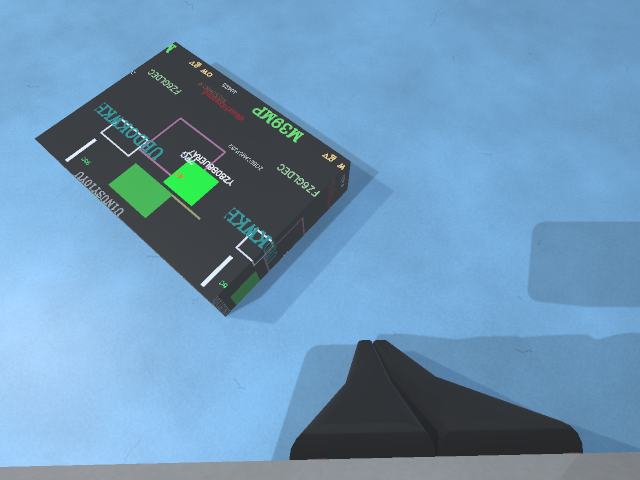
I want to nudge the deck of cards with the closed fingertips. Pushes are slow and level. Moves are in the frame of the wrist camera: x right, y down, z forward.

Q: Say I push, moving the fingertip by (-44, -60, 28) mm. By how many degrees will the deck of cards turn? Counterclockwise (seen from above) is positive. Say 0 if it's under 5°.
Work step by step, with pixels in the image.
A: The push goes from (372, 353) to (250, 178).
In the image, it goes mostly up.
The center of mass is at (197, 165).
The push's line passes right of the center of mass.
Pushing up, right of the center of mass, turns it counterclockwise.
Answer: 11
